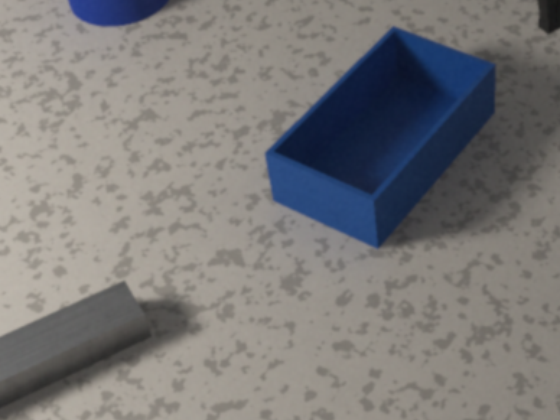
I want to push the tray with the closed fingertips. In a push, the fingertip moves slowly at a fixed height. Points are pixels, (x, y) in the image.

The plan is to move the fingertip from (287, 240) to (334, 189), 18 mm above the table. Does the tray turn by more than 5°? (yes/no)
no
